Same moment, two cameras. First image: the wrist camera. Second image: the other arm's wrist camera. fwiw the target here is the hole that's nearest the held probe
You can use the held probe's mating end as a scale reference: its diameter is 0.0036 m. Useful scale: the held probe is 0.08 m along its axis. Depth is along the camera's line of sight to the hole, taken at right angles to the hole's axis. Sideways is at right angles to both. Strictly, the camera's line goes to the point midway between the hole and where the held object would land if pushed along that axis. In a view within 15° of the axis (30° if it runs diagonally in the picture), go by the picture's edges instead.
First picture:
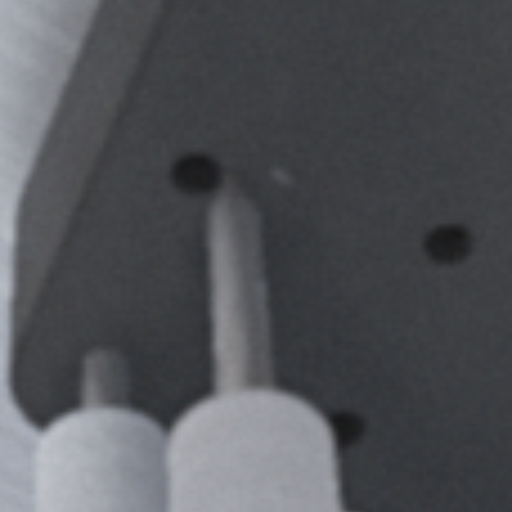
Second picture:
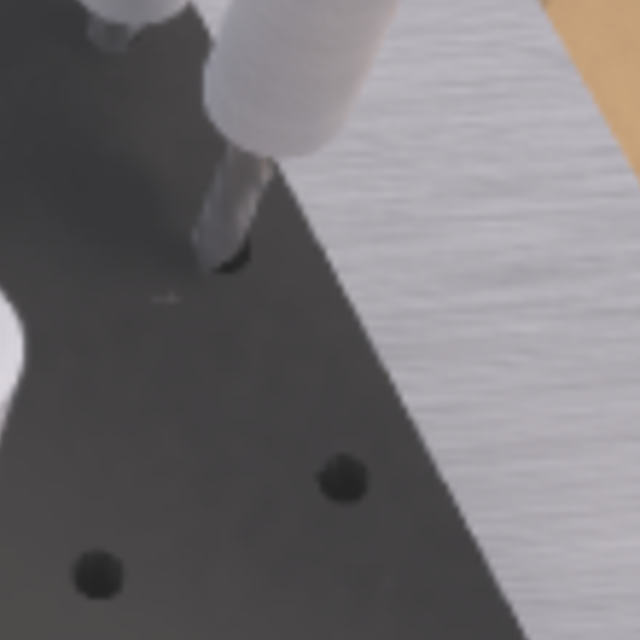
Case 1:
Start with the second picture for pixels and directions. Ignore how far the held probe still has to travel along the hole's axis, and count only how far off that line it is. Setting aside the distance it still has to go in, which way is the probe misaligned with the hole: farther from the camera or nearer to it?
Nearer
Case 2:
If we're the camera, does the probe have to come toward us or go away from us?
away from us
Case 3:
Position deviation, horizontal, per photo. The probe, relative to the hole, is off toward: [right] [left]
Left
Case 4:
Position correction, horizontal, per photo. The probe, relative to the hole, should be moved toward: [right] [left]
Right
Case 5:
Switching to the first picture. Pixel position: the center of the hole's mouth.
(196, 174)
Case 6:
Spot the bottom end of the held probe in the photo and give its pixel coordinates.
(230, 173)
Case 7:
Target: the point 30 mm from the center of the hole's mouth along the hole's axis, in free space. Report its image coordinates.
(210, 457)
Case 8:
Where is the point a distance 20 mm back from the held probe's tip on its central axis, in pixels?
(243, 353)
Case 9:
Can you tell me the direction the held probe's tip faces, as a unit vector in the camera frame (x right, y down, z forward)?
[-0.03, -0.67, 0.74]
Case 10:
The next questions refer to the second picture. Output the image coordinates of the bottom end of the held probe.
(204, 269)
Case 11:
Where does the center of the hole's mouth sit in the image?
(225, 249)
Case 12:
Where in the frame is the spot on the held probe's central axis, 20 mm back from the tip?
(252, 152)
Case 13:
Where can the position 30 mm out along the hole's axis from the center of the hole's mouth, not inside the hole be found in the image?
(301, 64)
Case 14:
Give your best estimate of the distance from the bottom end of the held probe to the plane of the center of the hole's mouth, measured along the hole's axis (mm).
0.2
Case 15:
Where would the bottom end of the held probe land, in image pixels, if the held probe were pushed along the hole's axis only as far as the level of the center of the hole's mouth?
(204, 270)
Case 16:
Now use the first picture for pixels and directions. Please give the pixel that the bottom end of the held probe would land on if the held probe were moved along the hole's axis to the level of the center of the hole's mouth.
(229, 172)
